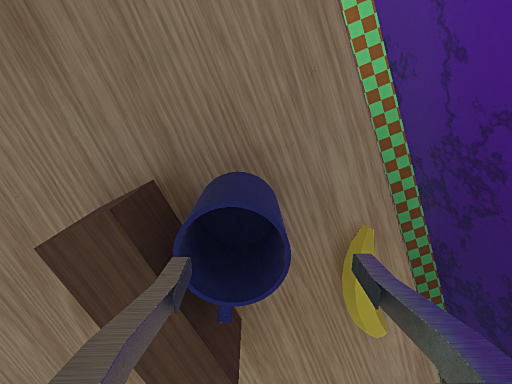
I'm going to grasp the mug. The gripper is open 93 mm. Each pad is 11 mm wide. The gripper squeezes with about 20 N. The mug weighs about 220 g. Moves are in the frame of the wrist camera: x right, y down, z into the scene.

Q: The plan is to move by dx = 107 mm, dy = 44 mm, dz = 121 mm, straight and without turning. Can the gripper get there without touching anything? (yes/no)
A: no

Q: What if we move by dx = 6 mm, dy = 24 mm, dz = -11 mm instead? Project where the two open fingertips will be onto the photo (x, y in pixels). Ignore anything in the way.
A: (196, 315) and (370, 311)

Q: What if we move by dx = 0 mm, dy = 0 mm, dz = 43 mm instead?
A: (205, 249) and (331, 246)
